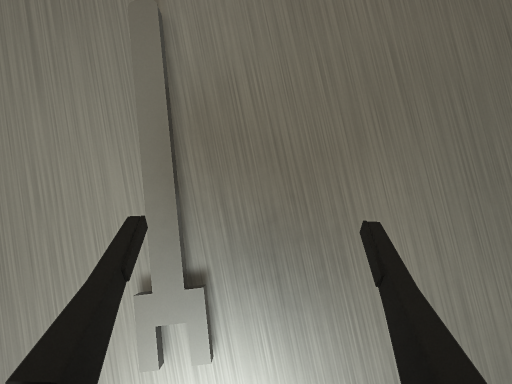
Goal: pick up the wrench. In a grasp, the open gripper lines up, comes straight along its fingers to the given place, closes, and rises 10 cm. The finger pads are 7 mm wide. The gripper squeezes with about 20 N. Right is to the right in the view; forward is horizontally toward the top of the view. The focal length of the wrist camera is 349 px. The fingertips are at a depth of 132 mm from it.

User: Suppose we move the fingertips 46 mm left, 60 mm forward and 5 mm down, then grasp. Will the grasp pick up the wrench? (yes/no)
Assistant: no

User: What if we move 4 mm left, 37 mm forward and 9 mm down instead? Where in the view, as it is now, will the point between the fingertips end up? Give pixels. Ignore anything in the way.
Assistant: [245, 135]

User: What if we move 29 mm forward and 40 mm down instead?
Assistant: [254, 166]

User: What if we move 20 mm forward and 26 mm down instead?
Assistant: [254, 178]

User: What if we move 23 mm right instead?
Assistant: [314, 223]

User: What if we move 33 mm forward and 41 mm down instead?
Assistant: [254, 158]

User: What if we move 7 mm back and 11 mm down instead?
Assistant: [254, 240]

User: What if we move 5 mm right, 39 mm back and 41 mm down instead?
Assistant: [264, 304]

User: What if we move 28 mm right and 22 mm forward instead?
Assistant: [328, 166]
